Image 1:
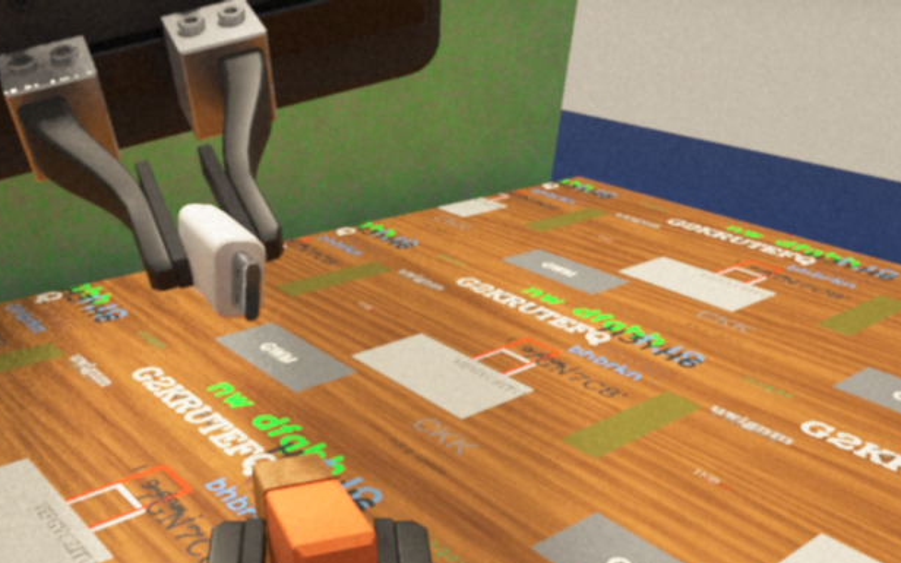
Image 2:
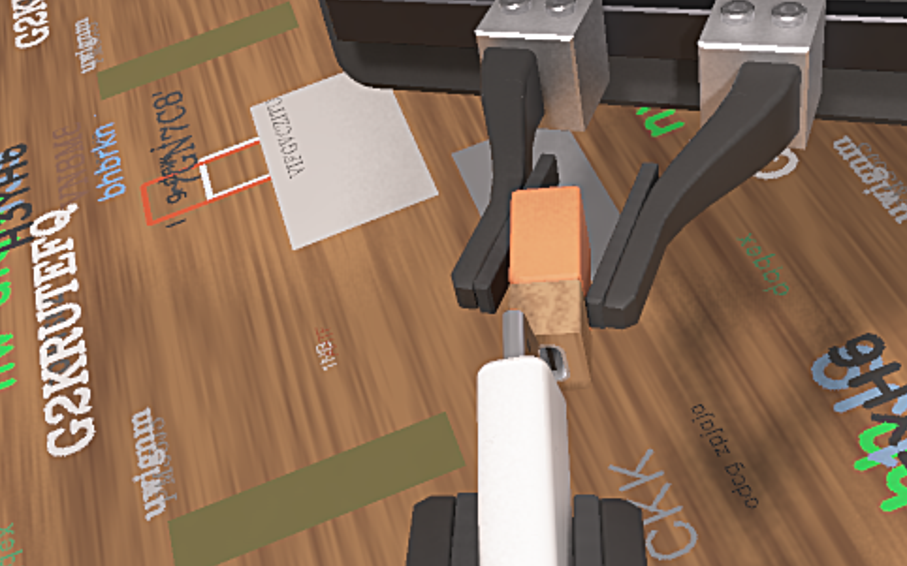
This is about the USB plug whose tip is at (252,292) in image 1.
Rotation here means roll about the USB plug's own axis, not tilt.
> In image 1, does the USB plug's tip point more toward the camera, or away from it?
Toward
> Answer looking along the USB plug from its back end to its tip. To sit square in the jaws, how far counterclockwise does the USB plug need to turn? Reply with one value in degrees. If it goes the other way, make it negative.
-15.7
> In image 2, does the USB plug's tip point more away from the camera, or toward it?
Away
